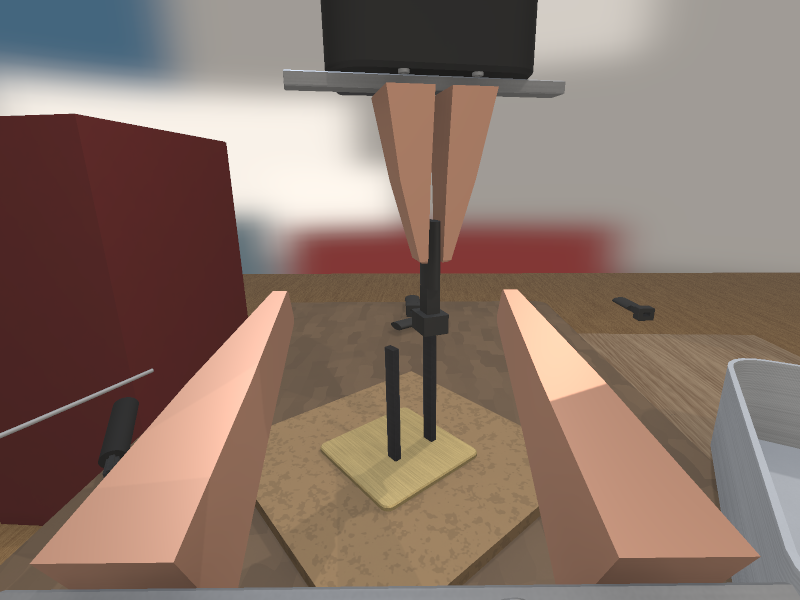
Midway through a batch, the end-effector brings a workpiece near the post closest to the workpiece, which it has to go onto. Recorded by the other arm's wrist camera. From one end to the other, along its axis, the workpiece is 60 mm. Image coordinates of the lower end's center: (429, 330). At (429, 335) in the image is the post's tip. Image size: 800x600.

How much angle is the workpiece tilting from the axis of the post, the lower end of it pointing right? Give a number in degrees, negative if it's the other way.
0
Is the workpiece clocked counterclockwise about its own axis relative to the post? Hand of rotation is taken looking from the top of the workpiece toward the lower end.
No
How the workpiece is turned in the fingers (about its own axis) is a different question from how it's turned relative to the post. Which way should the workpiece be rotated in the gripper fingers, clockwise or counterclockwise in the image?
Clockwise
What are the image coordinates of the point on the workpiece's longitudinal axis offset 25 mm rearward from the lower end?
(429, 286)
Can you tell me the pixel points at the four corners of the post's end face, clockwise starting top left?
(422, 334), (428, 332), (437, 336), (431, 338)
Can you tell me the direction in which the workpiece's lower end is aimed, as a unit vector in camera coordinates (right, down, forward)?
[0.02, 0.96, 0.27]
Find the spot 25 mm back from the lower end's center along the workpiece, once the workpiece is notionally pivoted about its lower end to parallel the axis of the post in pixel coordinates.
(429, 286)
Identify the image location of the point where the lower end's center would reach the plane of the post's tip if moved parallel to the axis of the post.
(429, 335)
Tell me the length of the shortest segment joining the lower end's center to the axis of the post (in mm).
0.0 mm
